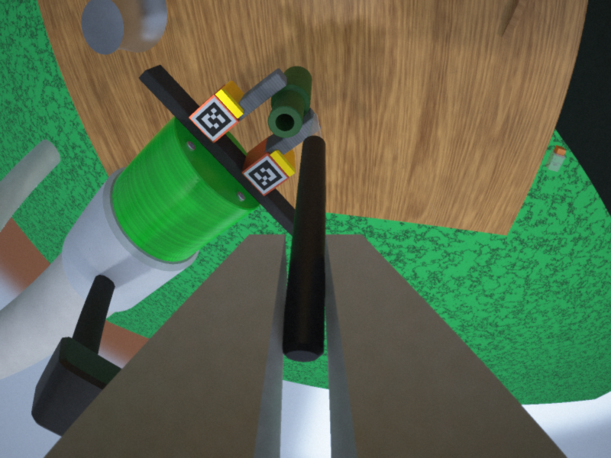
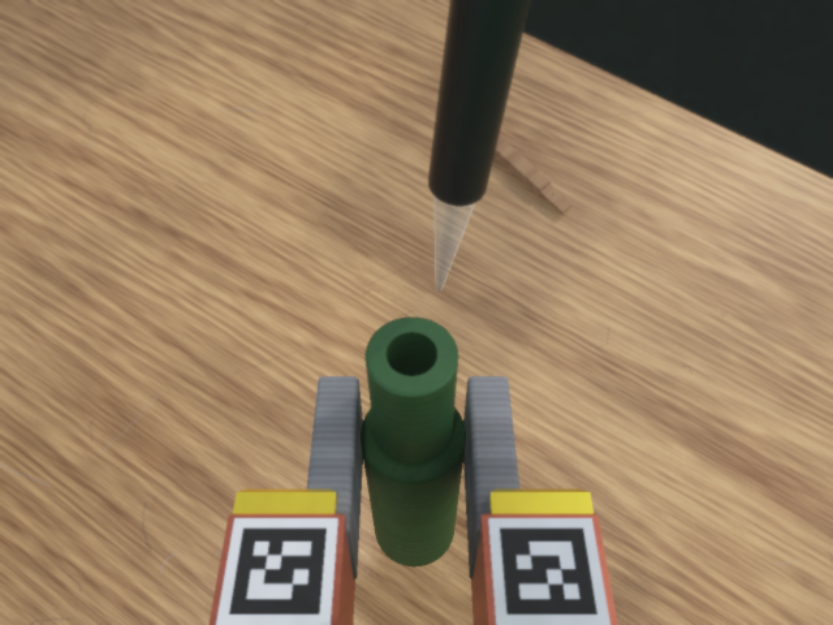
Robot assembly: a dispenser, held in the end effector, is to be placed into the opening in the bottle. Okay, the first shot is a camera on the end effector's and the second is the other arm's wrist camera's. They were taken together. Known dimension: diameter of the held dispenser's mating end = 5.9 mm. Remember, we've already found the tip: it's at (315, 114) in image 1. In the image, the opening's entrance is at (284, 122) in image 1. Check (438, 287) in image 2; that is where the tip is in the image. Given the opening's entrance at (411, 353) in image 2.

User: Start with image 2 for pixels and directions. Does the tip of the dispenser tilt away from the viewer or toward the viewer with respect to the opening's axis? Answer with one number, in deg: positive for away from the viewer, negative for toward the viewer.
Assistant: 4

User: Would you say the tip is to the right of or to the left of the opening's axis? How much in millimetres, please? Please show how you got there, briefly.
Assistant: Tip at (438, 287), opening at (411, 353)
Gap along the axis ≈ 0.3 mm
Pushed straight in, it lands at (438, 288)
Its miss has a component of 26.2 px to the right
Scale that way ≈ 6.54 px/mm
Offset = 26.2 / 6.54 = 4.0 mm
Answer: 4.0 mm right

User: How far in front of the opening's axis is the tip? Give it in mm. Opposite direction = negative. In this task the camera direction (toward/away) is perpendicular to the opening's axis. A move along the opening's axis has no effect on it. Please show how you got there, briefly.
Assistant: Image 2: tip at (438, 287), opening at (411, 353)
Image 1: tip at (315, 114), opening at (284, 122)
Let g be the gap along the axis, d the offset away from image 2's camera, and s the offset to the right in image 2
s ≈ 4.0 mm
In image 2 it looks 10.3 mm out along the axis: 0.53 g + 0.85 d - 0.03 s = 10.3
In image 1 it looks -6.3 mm out along the axis: 0.36 g - 0.72 d + 0.59 s = -6.3
Solving: g = 0.2 mm, d = 12.1 mm
Answer: -12.1

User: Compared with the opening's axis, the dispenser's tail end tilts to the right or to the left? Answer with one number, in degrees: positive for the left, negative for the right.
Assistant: -4
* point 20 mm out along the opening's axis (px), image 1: (279, 142)
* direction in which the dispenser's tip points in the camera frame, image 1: [0.05, -0.72, 0.70]
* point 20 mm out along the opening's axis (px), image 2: (410, 269)
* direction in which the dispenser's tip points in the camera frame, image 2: [-0.07, 0.52, 0.85]
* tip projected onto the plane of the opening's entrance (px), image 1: (315, 114)

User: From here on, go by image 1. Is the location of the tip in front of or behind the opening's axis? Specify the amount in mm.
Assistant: 5.5 mm in front

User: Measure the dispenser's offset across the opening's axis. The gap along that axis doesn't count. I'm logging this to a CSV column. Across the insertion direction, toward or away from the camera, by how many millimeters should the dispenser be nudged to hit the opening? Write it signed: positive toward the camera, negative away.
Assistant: -5.5

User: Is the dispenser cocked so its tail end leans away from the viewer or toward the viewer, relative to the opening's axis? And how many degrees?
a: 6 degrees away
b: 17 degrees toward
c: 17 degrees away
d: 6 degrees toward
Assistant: a

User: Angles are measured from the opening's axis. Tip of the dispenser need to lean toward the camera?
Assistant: No
